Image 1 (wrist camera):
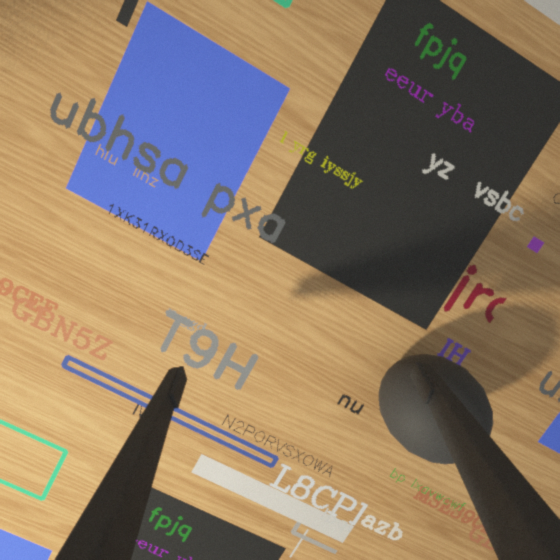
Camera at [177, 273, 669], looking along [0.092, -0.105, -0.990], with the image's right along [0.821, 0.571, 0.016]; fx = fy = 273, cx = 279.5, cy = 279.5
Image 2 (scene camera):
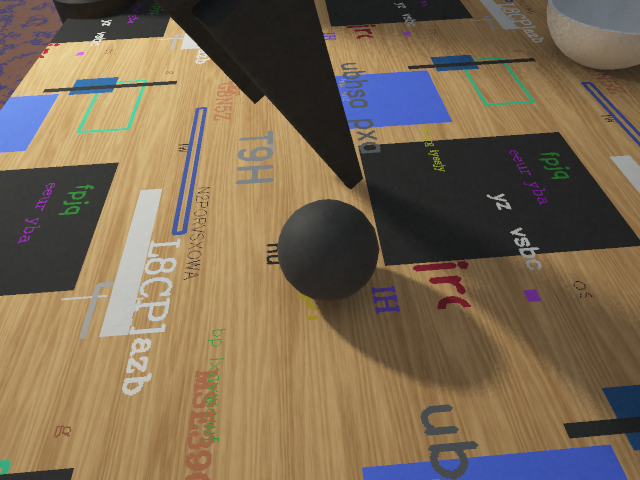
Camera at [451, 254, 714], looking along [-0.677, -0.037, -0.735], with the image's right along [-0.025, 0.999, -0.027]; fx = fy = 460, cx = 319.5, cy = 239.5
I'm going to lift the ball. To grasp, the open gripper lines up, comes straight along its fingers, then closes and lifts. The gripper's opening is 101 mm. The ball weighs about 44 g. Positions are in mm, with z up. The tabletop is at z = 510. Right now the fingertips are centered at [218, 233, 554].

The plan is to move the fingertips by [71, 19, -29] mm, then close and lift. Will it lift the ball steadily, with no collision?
Yes.

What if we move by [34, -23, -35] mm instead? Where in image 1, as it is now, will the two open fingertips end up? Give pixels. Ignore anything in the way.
[233, 405] and [402, 402]
